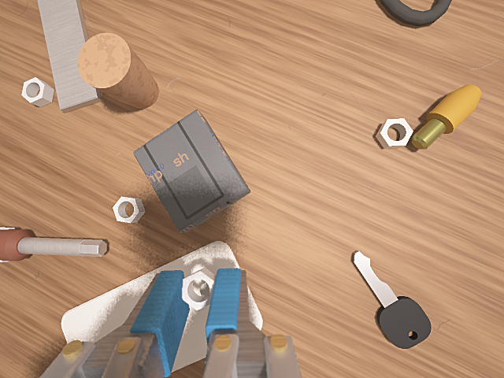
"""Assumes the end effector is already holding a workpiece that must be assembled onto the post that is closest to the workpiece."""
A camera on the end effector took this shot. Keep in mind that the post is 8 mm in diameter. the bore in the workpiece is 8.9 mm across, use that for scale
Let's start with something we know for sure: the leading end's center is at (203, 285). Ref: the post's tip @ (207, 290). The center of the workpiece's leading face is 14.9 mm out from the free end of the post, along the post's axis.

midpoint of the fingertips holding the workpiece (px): (203, 290)
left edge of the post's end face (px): (199, 290)
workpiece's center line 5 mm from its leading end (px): (199, 289)
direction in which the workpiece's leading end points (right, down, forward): [0.10, 0.07, 0.99]
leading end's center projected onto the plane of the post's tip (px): (212, 276)

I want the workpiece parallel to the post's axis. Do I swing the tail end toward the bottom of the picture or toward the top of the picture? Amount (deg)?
0°

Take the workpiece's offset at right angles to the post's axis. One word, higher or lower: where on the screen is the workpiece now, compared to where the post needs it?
higher

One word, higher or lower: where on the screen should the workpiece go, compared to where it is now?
lower

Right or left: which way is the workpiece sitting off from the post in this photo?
right

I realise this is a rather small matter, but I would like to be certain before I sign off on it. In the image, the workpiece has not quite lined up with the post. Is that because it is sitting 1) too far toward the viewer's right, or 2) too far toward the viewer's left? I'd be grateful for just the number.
1
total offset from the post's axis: 7 mm
